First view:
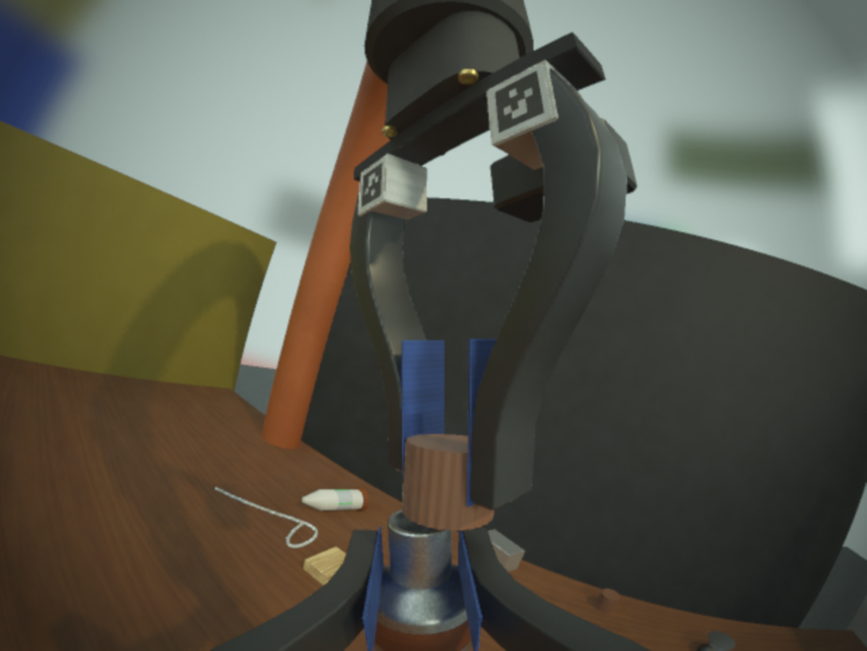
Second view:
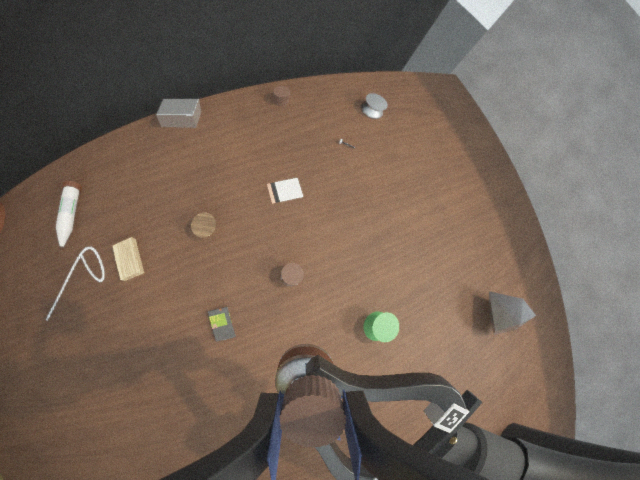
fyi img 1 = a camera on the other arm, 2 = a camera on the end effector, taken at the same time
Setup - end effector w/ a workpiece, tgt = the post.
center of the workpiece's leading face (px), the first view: (447, 511)
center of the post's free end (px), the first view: (419, 519)
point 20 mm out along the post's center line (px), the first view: (418, 449)
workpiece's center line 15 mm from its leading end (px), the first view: (452, 459)
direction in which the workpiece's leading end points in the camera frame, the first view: [-0.07, 0.99, -0.13]
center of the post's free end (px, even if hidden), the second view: (305, 410)
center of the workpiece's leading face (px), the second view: (312, 399)
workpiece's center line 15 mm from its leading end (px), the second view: (312, 417)
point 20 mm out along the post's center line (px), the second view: (304, 438)
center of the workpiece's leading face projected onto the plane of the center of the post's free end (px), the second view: (312, 398)
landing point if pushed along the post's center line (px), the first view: (447, 516)

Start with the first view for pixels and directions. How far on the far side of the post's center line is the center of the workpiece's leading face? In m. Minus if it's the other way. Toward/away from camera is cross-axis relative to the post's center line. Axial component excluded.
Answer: 0.002

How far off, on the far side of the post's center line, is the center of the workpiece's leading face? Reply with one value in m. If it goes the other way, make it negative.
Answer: 0.002

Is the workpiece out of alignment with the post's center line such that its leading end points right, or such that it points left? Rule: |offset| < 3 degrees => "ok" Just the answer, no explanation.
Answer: left

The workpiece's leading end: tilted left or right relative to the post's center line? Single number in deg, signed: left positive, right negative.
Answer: 4

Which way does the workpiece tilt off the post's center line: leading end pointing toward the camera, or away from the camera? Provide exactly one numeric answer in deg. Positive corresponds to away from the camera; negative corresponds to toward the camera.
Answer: -4

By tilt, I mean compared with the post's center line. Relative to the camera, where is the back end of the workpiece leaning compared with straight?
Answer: Away from the camera
